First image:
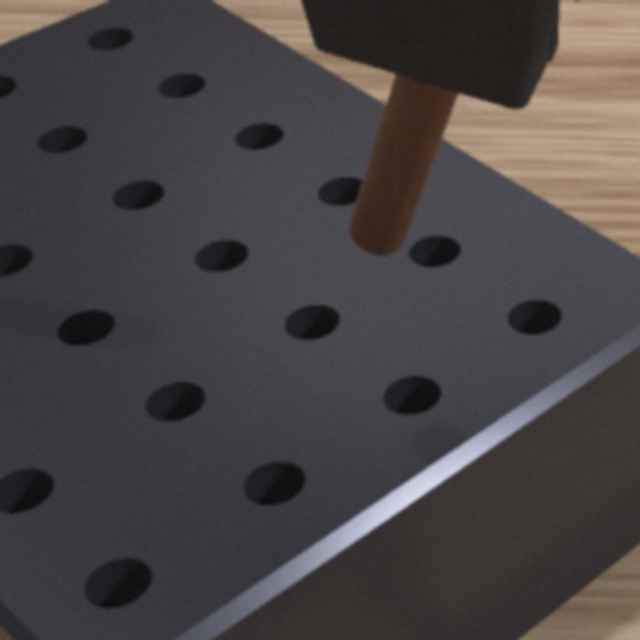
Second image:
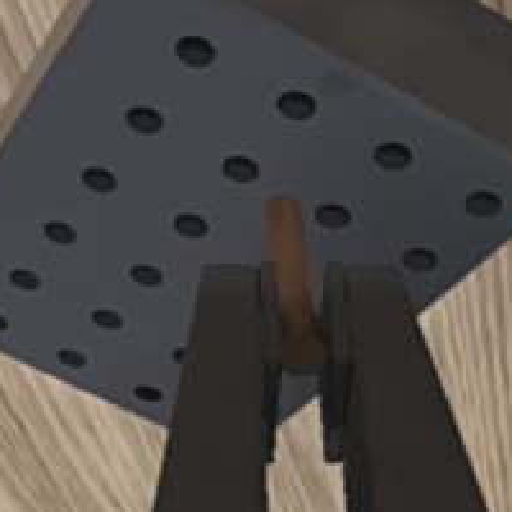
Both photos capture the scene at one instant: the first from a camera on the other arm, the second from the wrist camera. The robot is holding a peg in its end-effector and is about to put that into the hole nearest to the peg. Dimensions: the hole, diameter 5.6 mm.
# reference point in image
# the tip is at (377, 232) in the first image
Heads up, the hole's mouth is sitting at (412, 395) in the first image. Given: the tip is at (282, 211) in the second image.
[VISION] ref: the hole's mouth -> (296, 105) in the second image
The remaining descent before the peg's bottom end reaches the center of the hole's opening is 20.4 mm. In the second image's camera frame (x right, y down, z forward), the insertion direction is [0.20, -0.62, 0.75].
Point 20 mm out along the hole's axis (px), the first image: (374, 228)
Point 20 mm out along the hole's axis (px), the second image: (275, 212)
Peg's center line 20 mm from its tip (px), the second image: (291, 278)
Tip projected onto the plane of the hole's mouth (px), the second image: (303, 102)
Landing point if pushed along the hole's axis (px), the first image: (415, 402)

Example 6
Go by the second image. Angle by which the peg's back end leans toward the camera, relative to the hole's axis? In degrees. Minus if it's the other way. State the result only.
27

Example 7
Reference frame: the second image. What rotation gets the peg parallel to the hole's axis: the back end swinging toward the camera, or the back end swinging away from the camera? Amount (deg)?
27° away

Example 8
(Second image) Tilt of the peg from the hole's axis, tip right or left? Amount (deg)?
7° left

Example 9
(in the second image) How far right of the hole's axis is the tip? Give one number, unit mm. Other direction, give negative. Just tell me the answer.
0.8

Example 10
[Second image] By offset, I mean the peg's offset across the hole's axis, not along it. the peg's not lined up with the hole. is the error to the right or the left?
to the right

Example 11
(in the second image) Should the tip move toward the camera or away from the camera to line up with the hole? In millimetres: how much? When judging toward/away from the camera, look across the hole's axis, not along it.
0.8 mm away

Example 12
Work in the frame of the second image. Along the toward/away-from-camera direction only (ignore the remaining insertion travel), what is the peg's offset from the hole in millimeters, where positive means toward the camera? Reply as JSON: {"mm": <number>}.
{"mm": 0.8}
